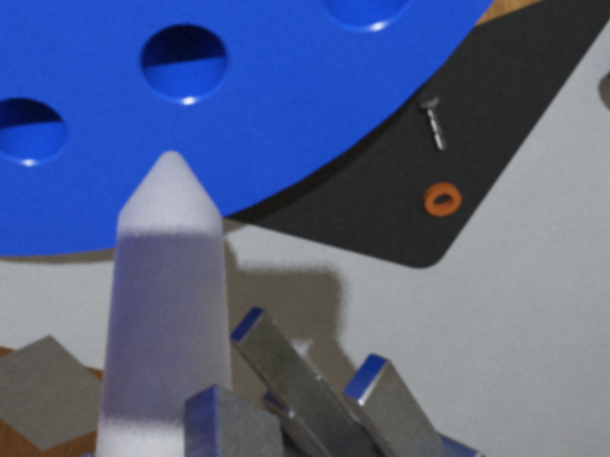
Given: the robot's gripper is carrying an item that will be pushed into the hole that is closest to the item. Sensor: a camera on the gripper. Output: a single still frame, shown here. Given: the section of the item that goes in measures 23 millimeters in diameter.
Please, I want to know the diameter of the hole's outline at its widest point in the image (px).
87 px
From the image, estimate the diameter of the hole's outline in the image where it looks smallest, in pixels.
74 px
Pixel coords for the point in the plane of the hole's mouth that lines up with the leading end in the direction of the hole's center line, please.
(169, 77)
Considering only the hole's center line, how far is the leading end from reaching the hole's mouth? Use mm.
35.1 mm
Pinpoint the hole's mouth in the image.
(184, 65)
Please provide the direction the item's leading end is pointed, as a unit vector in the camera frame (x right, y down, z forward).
[-0.01, -0.72, 0.70]
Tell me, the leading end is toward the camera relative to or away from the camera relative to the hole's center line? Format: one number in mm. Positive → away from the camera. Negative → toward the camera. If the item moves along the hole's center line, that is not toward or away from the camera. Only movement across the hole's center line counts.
3.8
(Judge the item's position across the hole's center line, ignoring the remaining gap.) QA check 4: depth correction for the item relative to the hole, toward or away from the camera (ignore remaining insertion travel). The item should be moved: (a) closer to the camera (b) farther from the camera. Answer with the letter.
a
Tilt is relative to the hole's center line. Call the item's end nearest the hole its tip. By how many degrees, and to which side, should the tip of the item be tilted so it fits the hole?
2° to the left
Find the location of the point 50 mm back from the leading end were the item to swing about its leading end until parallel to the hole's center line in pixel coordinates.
(175, 339)
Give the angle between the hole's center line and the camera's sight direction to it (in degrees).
33°
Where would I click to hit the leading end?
(171, 160)
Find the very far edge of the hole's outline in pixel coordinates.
(185, 100)
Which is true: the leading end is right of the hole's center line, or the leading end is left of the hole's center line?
left
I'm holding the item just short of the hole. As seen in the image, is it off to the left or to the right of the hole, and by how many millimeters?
To the left, 4.3 mm
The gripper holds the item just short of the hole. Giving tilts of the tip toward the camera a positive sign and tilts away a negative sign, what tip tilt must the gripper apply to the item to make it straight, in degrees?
-2°
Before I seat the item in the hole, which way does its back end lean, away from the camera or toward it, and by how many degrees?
Away from the camera, by 2 degrees.
